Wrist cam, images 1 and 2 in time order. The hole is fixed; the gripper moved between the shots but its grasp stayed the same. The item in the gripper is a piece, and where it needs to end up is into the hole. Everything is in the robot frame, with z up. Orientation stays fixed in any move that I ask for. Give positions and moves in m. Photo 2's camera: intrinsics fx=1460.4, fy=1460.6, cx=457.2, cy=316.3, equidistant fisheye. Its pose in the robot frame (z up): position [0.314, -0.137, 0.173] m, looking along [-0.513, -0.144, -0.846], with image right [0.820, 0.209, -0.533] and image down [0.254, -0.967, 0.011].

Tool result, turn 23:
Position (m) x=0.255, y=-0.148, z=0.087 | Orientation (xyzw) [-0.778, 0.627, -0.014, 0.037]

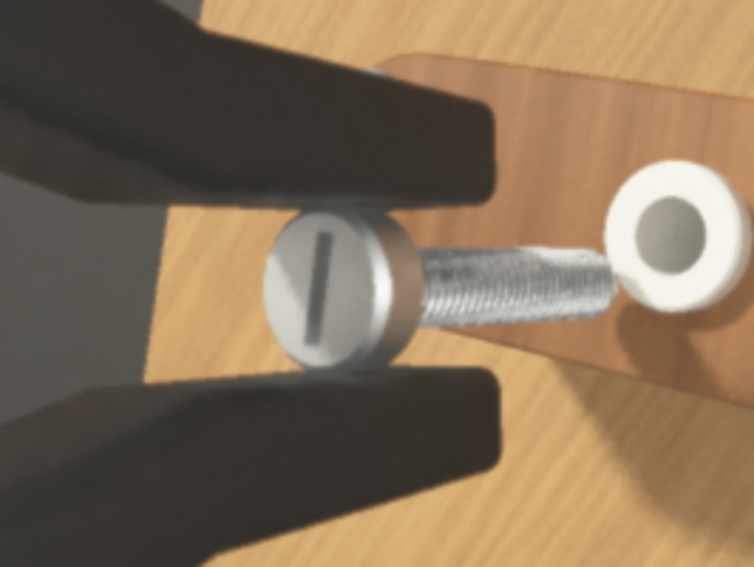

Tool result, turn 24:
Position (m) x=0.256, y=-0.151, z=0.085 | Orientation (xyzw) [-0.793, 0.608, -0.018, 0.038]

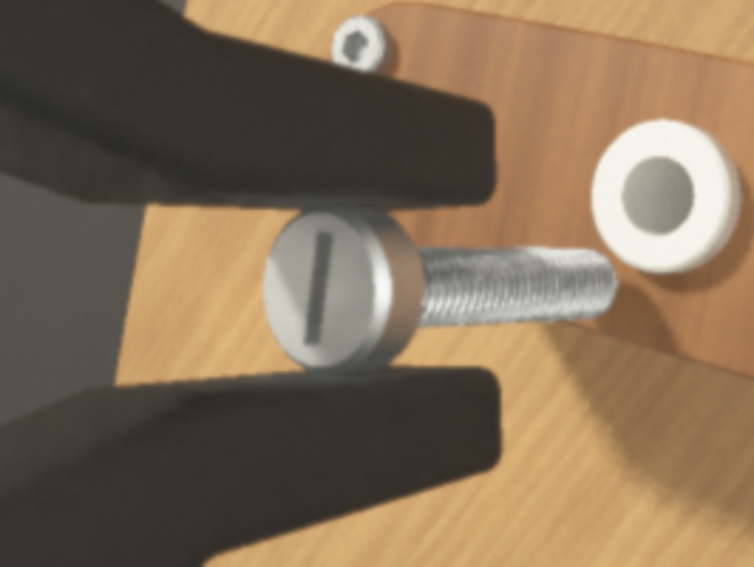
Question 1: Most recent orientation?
[-0.793, 0.608, -0.018, 0.038]
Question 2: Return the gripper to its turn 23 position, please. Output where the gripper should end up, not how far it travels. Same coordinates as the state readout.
x=0.255, y=-0.148, z=0.087
